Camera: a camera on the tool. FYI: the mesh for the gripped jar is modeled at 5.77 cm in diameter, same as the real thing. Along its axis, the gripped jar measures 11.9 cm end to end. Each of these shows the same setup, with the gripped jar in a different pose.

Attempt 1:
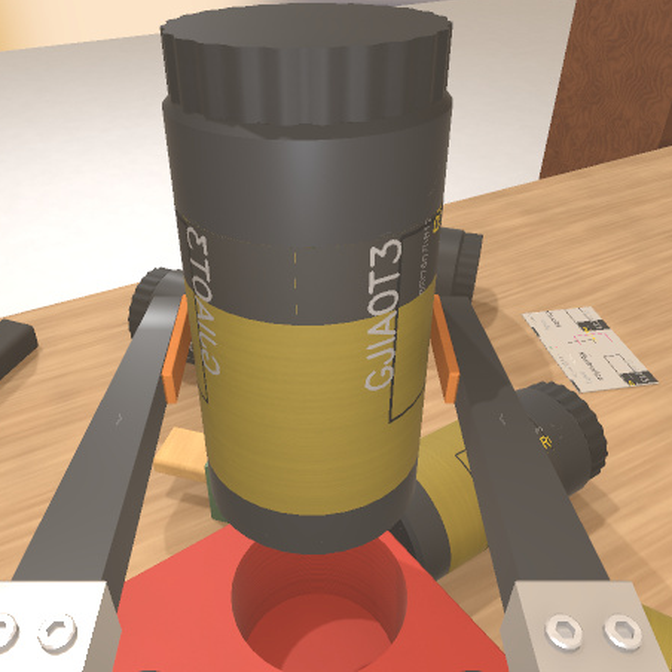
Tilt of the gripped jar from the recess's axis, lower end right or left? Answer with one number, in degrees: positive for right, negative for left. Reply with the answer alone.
1

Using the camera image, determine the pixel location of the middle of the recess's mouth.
[319, 588]

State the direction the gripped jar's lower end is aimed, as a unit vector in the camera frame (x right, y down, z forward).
[0.01, 0.85, 0.53]

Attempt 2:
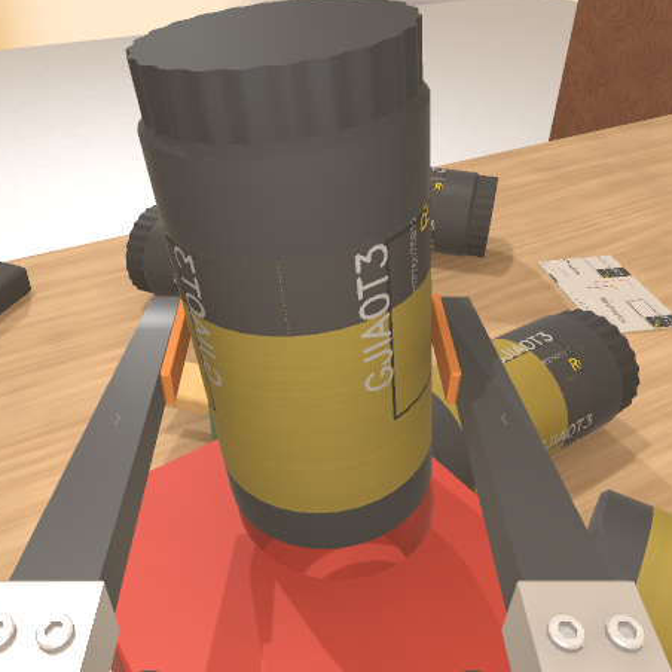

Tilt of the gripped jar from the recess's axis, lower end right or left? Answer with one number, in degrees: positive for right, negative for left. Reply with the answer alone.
6

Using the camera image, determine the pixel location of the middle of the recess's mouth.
[335, 491]

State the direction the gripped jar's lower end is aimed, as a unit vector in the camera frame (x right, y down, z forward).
[0.11, 0.82, 0.57]

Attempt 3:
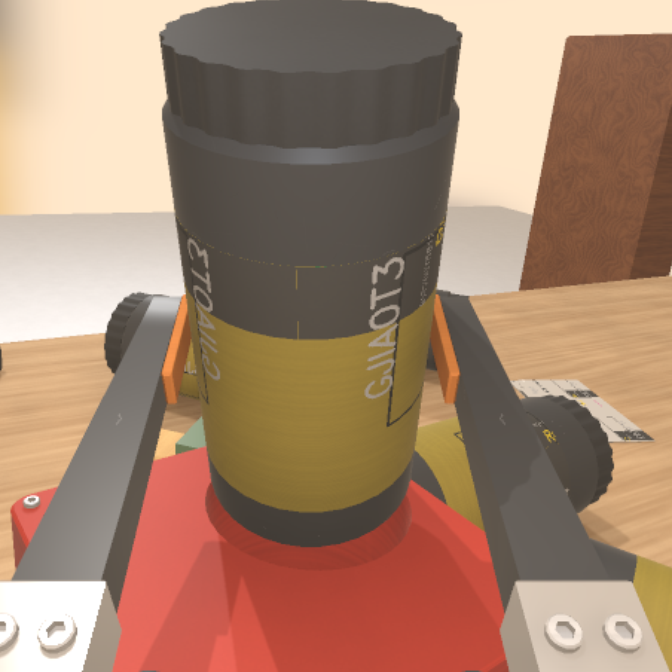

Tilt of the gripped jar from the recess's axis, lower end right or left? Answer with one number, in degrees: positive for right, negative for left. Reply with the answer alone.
3

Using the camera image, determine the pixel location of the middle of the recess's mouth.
[308, 499]

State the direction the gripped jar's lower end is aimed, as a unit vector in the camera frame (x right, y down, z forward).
[0.00, 0.80, 0.59]

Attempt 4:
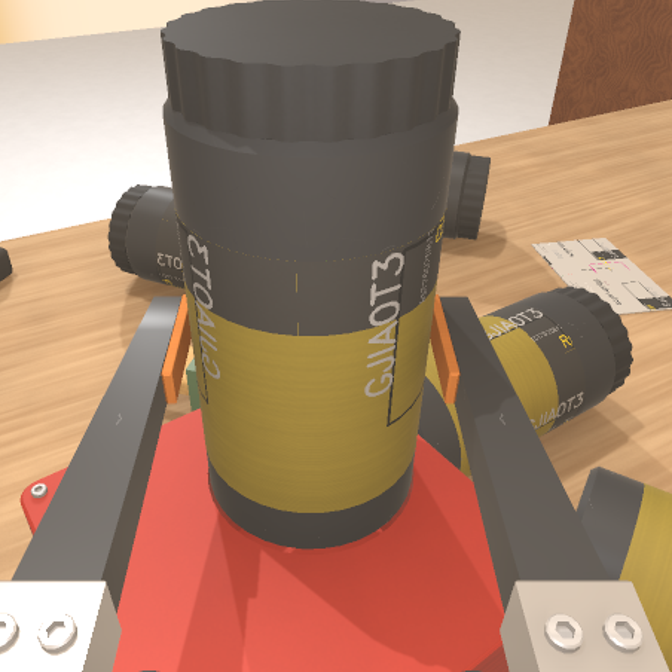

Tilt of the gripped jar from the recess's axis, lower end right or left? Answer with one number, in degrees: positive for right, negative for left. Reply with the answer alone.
0

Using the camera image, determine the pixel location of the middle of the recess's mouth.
[310, 465]

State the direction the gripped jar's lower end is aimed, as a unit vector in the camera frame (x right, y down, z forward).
[0.00, 0.82, 0.58]
